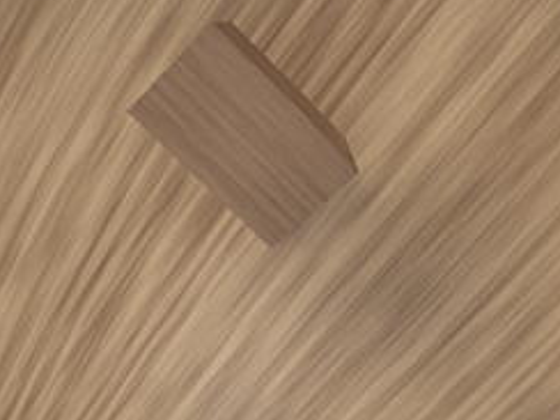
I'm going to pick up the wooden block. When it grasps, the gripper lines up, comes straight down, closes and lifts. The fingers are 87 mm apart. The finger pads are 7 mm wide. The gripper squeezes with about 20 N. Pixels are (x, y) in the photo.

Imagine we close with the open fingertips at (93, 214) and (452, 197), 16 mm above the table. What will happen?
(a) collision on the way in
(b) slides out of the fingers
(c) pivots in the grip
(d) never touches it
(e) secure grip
b
